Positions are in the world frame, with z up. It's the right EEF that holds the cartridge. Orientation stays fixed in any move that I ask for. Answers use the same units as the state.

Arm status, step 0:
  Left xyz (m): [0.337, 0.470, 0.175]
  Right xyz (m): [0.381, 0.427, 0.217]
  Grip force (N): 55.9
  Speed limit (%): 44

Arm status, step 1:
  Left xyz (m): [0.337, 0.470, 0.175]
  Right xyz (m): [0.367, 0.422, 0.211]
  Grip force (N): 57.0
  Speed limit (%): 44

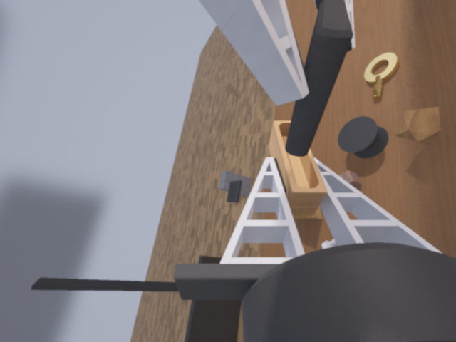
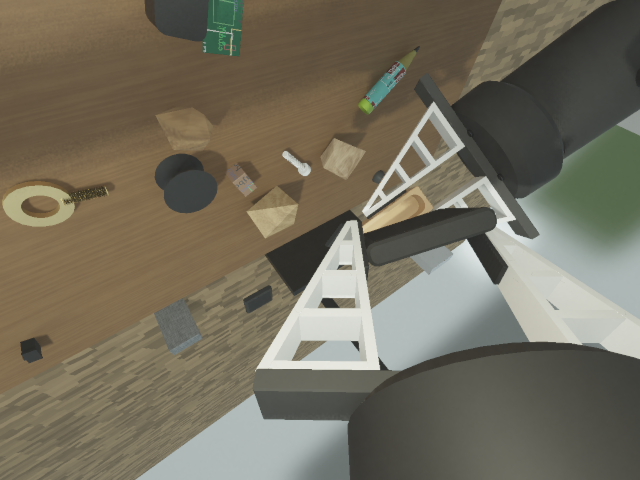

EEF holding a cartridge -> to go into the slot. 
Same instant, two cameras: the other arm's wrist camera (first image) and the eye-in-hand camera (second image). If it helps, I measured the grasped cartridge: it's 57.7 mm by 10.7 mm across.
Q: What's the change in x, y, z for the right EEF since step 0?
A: [-0.014, -0.005, -0.006]
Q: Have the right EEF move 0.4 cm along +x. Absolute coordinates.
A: [0.371, 0.422, 0.211]
